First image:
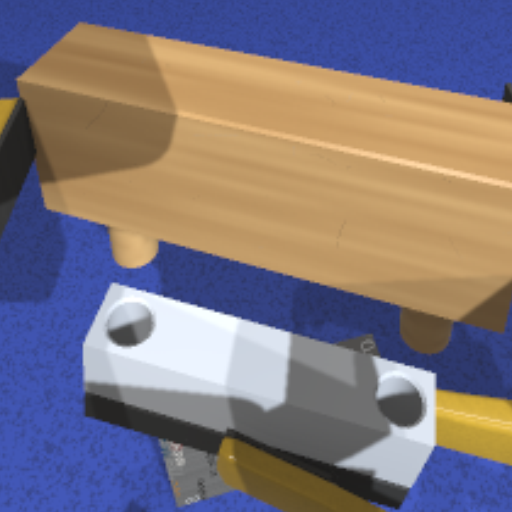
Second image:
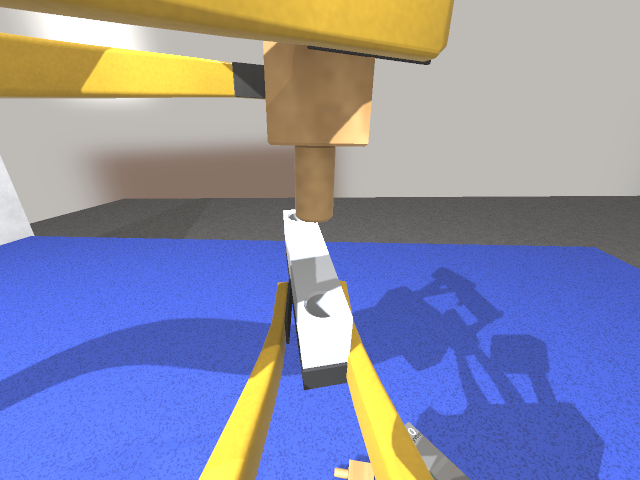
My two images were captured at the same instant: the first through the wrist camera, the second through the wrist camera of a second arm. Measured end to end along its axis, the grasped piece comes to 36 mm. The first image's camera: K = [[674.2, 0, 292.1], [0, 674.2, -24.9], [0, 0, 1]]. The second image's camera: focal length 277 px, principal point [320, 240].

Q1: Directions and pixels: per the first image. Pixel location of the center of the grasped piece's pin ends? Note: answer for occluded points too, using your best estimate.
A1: [271, 289]
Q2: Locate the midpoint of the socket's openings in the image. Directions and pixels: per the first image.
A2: [263, 359]
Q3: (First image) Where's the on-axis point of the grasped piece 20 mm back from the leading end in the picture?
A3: [270, 190]
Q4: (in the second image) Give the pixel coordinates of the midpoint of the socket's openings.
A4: [308, 249]
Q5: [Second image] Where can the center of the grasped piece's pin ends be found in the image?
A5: [310, 192]
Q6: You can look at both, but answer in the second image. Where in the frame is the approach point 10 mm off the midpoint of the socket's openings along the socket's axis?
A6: [307, 218]
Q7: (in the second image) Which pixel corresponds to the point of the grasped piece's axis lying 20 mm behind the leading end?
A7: [310, 107]
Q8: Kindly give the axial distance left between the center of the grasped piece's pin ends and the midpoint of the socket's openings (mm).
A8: 16.9
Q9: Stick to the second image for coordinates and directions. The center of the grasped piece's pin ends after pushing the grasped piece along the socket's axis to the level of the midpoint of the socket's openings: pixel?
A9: [310, 246]
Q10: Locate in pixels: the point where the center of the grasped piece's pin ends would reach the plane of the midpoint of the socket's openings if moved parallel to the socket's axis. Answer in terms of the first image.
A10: [257, 351]
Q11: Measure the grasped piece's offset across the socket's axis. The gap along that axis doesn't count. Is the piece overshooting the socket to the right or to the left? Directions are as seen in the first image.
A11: left
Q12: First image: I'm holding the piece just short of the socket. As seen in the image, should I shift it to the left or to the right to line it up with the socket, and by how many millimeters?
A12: To the right, 1.1 mm
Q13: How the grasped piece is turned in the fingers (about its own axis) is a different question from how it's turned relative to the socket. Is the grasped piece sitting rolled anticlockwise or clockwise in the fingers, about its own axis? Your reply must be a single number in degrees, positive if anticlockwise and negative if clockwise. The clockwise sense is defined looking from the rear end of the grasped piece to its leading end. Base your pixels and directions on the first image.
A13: -19.3
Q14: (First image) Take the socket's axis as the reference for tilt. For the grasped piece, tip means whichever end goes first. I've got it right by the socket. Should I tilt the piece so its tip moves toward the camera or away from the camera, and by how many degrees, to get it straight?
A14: Tip away from the camera, 2.5°
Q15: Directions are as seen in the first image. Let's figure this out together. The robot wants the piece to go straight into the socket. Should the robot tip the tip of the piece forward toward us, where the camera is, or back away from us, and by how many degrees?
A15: Back away from us, 2.5 degrees.
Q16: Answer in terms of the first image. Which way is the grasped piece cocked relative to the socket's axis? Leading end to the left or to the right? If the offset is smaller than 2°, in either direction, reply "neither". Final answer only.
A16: Right
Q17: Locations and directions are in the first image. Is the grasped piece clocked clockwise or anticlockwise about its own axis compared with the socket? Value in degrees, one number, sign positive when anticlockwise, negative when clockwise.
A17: -6.5
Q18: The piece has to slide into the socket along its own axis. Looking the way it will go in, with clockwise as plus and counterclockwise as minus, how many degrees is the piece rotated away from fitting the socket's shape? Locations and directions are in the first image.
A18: +6.5°
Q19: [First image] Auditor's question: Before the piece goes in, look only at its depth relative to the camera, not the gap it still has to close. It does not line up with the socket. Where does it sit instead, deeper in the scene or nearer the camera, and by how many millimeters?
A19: Deeper in the scene, 0.9 mm
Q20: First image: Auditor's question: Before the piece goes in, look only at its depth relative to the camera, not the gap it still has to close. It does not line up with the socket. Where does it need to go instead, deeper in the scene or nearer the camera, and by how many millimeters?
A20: Nearer the camera, 0.9 mm
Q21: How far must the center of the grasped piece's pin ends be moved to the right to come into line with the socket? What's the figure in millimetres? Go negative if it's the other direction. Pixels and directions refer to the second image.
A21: -0.7
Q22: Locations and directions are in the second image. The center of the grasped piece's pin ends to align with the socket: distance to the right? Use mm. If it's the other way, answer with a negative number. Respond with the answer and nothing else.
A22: -0.7
